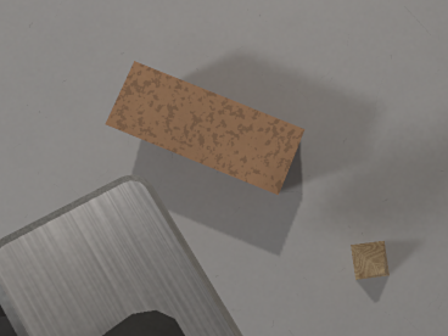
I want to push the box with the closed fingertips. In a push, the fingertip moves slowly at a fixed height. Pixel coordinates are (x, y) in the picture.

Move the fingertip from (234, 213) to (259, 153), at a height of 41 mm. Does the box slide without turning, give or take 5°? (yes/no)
no
